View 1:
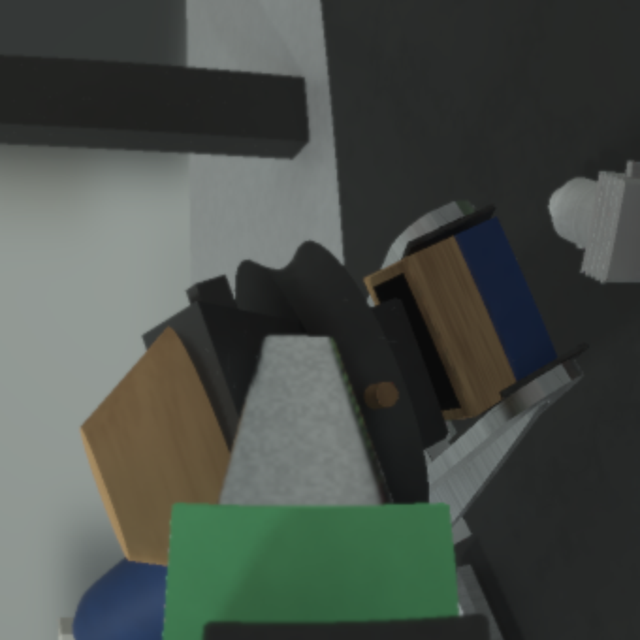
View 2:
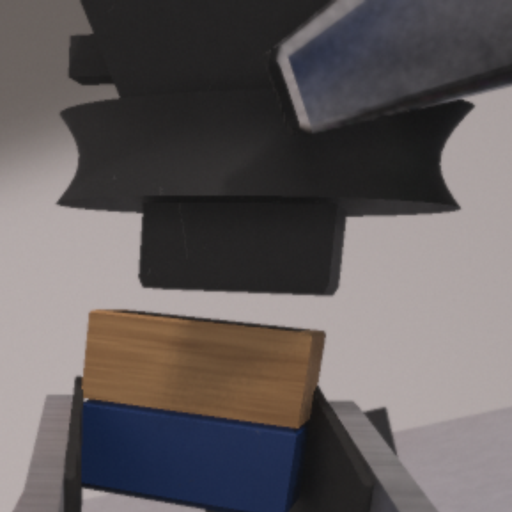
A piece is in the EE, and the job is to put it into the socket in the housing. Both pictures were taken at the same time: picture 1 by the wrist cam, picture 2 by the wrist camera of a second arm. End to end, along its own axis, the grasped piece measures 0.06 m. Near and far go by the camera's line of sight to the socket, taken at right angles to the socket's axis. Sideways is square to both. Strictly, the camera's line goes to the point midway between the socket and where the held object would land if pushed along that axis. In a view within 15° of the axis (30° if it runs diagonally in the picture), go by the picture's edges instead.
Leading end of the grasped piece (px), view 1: [409, 370]
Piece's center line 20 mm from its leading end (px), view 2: [250, 146]
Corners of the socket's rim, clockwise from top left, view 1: [372, 286], [403, 272], [461, 407], [426, 413]
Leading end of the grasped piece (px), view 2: [237, 291]
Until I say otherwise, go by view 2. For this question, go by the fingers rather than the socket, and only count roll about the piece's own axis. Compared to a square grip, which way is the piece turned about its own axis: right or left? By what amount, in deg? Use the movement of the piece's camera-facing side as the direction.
28° left
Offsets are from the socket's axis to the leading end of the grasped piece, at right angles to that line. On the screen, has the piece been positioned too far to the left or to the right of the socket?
It has been positioned too far to the right.
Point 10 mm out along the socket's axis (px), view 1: [376, 366]
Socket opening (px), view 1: [416, 345]
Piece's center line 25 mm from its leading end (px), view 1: [297, 419]
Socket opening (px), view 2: [209, 320]
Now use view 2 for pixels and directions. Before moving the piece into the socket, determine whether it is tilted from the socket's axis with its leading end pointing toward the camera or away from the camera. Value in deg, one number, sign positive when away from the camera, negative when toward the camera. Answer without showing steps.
-1
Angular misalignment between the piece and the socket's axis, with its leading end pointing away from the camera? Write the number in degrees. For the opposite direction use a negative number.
-1
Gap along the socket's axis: 4.4 mm
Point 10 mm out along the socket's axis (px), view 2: [218, 250]
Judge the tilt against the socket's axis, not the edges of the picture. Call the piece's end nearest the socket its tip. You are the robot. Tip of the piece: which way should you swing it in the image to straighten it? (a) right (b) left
b
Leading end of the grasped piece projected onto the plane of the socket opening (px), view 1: [426, 360]
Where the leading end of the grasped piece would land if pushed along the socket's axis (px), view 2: [233, 322]
